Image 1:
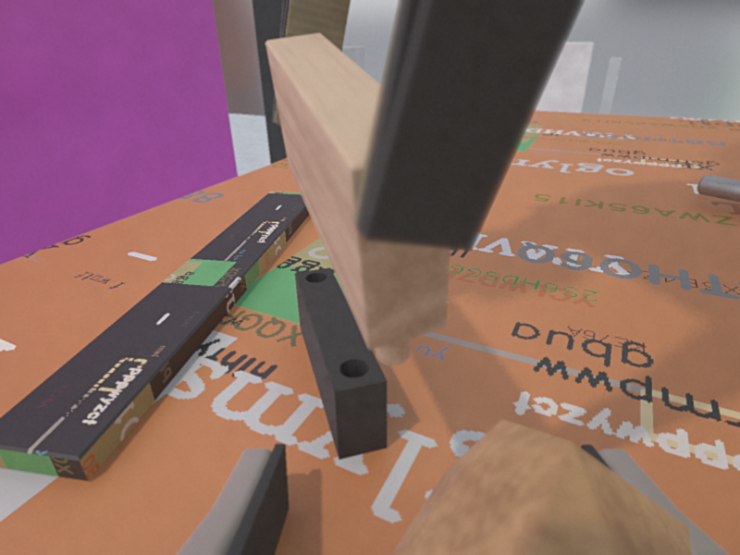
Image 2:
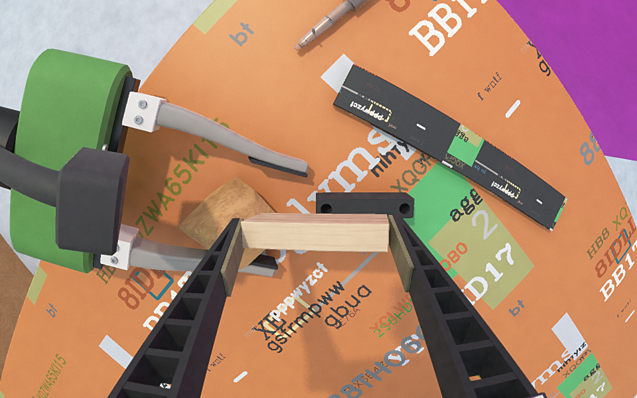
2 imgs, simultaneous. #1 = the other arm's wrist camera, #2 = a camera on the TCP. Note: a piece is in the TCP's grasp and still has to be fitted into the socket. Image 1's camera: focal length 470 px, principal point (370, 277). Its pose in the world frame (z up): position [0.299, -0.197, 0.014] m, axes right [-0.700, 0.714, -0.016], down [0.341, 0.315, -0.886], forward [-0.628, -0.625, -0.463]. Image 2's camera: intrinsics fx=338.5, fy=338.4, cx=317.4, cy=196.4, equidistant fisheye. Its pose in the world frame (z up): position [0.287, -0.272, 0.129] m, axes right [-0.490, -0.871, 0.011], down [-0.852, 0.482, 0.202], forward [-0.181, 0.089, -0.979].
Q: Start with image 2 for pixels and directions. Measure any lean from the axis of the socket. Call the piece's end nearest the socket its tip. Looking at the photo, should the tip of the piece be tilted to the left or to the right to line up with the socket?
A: To the left.
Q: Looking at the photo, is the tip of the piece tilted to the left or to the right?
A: To the right.
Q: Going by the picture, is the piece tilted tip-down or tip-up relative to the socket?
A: tip-down
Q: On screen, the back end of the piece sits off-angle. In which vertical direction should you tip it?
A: Down
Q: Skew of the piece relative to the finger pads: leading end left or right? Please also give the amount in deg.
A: right, 10 degrees
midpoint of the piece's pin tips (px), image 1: (353, 272)
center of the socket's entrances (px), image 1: (332, 315)
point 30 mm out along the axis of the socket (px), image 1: (325, 202)
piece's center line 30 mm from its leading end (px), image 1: (335, 114)
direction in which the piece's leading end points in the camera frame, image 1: [0.07, 0.77, 0.63]
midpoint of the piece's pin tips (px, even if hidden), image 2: (325, 221)
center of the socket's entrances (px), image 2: (366, 209)
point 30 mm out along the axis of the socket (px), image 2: (375, 224)
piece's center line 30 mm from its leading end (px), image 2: (314, 234)
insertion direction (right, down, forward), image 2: [-0.01, -0.20, 0.98]
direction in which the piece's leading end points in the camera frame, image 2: [0.17, -0.10, 0.98]
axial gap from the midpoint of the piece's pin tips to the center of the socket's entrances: 23.5 mm
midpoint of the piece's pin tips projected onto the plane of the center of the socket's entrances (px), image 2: (324, 209)
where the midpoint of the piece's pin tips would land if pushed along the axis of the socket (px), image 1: (356, 371)
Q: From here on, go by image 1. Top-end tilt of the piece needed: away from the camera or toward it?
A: The top end needs tilting 11° away from the camera.
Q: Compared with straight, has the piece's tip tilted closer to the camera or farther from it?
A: Farther from the camera.
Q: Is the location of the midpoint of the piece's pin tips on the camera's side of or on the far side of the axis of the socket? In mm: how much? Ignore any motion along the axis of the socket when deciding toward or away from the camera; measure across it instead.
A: camera's side, 22.6 mm
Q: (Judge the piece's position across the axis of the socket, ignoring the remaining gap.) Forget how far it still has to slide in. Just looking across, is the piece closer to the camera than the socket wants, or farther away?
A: closer
